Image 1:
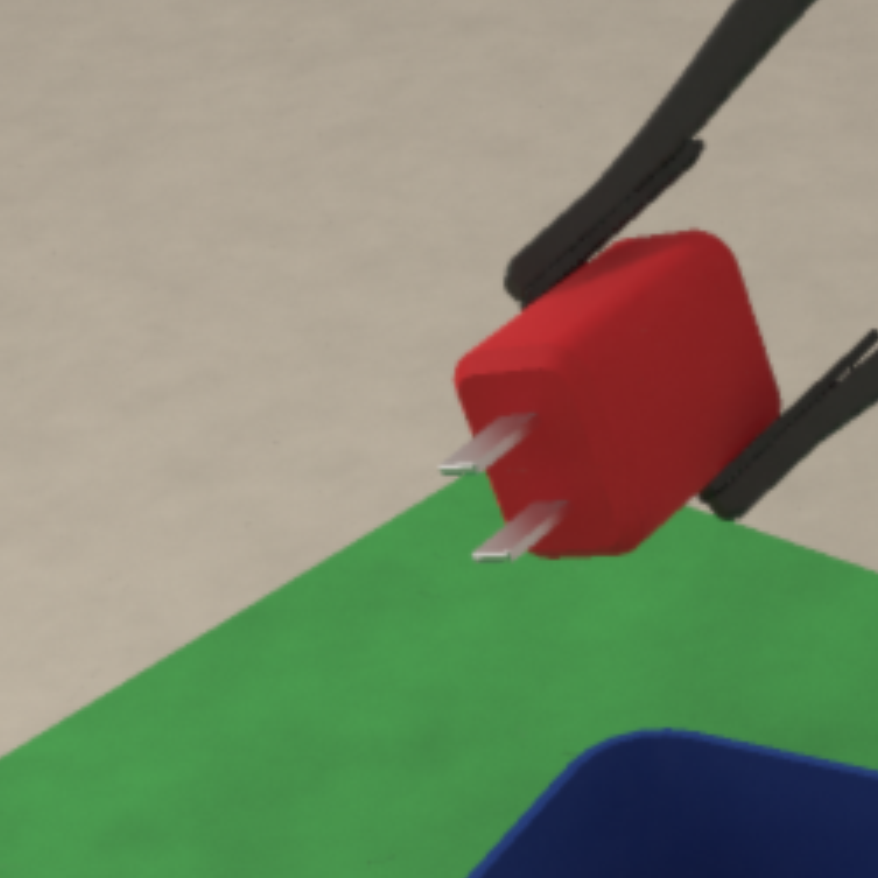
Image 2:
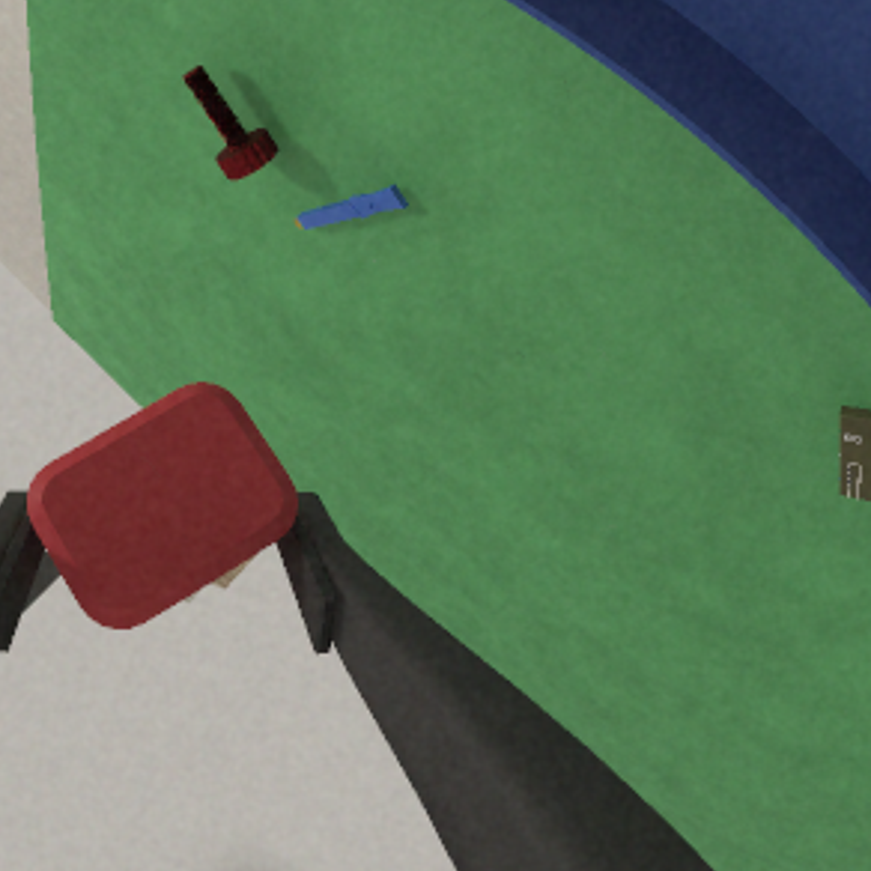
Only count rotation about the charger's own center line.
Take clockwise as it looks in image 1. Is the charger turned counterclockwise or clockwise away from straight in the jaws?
clockwise

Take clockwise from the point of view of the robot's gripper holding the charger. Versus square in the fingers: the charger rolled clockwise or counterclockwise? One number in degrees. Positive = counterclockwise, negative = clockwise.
+32
